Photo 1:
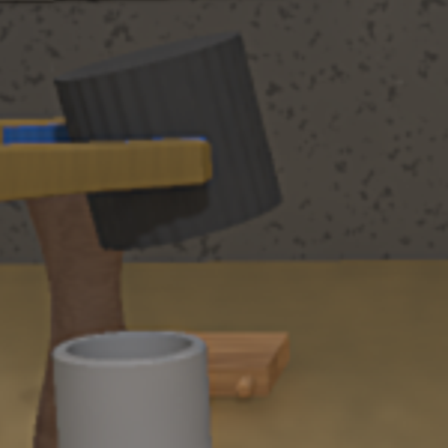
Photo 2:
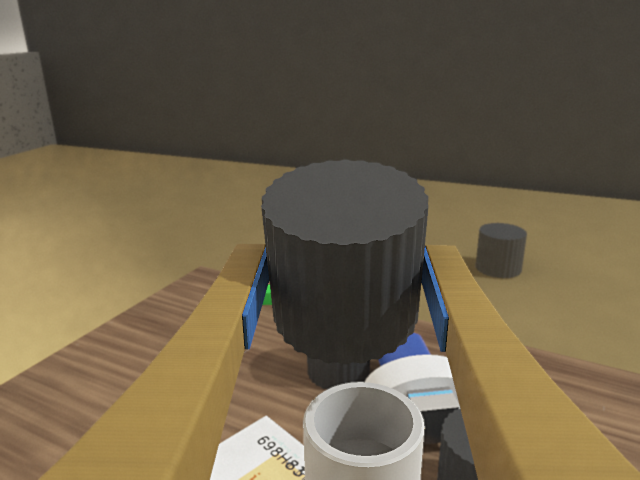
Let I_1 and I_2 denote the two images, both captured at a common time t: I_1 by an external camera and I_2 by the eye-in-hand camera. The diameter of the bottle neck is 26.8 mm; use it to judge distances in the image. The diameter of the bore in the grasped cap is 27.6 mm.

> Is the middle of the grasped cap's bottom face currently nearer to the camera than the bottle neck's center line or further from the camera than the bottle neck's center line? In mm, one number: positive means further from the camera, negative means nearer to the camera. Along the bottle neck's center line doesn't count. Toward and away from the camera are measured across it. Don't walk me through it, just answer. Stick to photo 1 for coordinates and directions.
5.5

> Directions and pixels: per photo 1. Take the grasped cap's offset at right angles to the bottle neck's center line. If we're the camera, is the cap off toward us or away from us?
away from us

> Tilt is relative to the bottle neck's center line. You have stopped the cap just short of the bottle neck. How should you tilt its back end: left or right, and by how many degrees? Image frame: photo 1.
Right, 12°

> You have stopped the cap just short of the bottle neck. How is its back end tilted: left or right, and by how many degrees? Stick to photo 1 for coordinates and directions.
Left, 12°
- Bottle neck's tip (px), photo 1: [129, 346]
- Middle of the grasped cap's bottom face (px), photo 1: [191, 222]
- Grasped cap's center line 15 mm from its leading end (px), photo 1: [169, 139]
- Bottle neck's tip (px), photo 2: [363, 418]
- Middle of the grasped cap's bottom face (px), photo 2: [345, 309]
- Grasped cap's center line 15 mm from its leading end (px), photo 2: [345, 257]
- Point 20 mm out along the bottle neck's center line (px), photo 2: [365, 342]
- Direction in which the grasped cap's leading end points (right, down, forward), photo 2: [0.02, 0.83, 0.56]
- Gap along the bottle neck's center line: 20.4 mm
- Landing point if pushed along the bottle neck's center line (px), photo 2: [345, 382]
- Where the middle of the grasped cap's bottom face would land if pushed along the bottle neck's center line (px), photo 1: [197, 336]

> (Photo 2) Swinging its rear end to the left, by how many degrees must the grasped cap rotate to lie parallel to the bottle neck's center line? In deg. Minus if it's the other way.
0

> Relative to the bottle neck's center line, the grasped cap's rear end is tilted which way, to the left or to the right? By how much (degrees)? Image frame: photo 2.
0°
